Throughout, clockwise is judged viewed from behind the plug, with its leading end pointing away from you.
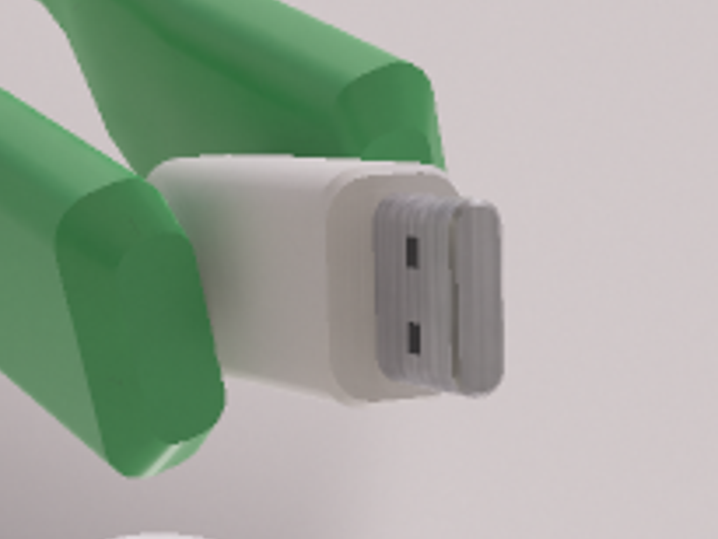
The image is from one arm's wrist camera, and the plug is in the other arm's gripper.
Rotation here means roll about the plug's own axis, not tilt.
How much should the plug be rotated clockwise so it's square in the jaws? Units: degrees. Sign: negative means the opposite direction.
18
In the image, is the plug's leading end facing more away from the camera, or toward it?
toward
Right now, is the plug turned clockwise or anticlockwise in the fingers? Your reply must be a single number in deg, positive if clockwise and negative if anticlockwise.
-18
